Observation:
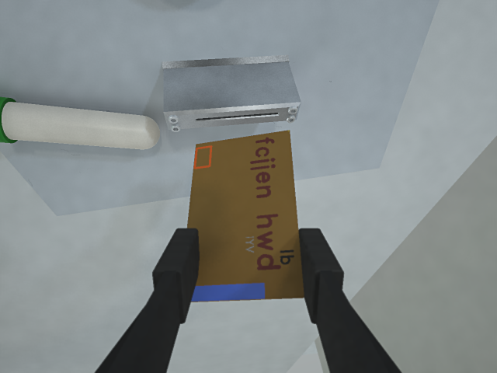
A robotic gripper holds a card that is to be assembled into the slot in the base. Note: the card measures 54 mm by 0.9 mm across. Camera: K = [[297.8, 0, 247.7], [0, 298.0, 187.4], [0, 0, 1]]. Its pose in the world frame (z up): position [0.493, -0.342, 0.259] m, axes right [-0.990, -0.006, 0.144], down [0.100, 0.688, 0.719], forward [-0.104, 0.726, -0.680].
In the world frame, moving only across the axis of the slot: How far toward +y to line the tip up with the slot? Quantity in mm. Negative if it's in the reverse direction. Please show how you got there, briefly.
Move to the right ≈ -0.2 mm, along [-0.99, -0.12, 0.03]
Move further from the camera ≈ 17.9 mm, along [-0.12, 0.96, -0.23]
y: -0.2 × -0.12 + 17.9 × 0.96 = 17.2 mm
=> 17.2

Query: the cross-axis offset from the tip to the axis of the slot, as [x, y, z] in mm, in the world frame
[-2.0, 17.3, -4.2]

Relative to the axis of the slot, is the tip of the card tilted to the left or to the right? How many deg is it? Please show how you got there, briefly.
Tip at (241, 137)
50 mm back along its center line: (240, 220)
If it were straight, that would be at (254, 219)
The difference has a component of 14.6 px to the left
At about 2.1 px/mm, that's 14.6 / 2.1 = 7.0 mm
Its tail end leans asin(7.0 / 50) = 8° that way, so its tip points to the right
=> right, 8°

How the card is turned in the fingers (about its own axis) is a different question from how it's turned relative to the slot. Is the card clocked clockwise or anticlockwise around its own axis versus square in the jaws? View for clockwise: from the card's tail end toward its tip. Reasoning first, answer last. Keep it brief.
Across its tip, its midline runs from (198, 144) to (287, 130)
Square in the fingers, that would run from (195, 137) to (287, 137)
So it's rolled about 13° anticlockwise
=> anticlockwise

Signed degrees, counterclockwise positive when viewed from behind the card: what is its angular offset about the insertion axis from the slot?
+16

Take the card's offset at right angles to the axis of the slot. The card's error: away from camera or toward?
Toward the camera.

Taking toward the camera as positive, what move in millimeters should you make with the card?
-17.9 mm

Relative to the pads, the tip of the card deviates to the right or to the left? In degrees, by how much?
0°

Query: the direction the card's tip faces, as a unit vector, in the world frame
[-0.14, -0.25, -0.96]
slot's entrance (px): (237, 117)
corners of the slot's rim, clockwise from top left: (197, 119), (277, 113), (276, 115), (197, 121)
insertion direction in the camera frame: [-0.14, -0.86, 0.49]
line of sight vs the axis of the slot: 47°
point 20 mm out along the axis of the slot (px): (241, 140)
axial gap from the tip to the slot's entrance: 31.8 mm
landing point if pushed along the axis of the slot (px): (234, 96)
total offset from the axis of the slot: 17.9 mm
